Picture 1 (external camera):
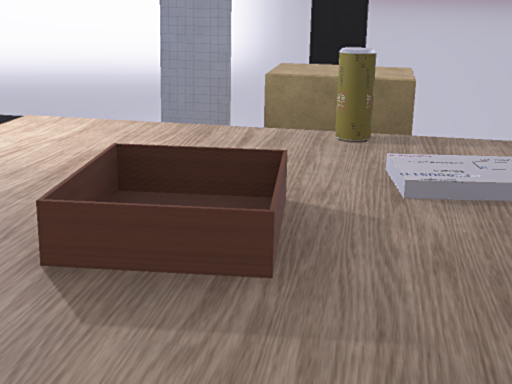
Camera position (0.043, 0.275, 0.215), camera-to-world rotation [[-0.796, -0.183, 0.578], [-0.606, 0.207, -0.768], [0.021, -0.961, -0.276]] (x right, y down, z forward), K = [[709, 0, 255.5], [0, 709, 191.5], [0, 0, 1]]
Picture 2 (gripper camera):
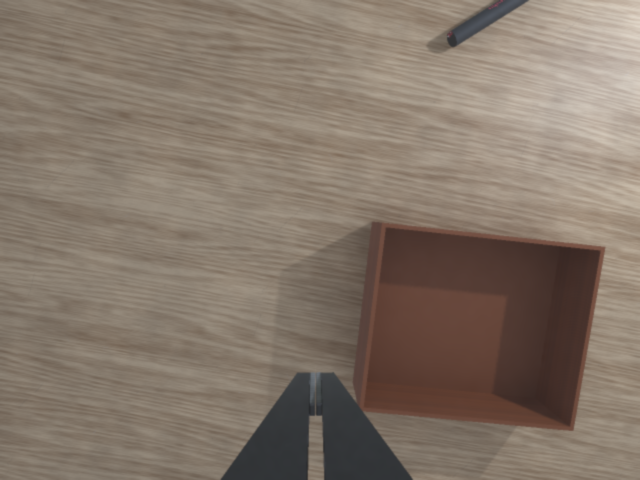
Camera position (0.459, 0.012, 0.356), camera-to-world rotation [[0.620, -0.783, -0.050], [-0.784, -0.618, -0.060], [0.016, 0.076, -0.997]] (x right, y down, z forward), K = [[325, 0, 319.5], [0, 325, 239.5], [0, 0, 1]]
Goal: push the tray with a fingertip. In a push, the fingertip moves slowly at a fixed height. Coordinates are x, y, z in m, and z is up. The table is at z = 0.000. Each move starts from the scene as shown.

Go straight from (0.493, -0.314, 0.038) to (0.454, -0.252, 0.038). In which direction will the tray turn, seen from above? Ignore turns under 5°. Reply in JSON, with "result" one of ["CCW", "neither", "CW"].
{"result": "CW"}

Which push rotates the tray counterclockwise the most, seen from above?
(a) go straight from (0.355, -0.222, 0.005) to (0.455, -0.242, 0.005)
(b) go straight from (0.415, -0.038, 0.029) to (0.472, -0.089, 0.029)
(a)

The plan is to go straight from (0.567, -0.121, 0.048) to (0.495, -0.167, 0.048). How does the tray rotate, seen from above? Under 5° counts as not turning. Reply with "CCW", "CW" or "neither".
neither

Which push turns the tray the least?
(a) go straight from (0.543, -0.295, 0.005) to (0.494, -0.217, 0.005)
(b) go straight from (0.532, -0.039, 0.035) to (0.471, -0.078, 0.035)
(a)

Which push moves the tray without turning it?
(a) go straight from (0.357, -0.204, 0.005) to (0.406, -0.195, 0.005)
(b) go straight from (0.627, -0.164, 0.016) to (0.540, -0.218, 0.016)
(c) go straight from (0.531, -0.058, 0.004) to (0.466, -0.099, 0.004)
(a)

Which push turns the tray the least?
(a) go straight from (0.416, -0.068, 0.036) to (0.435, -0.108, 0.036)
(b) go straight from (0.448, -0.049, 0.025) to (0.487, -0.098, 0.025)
(a)
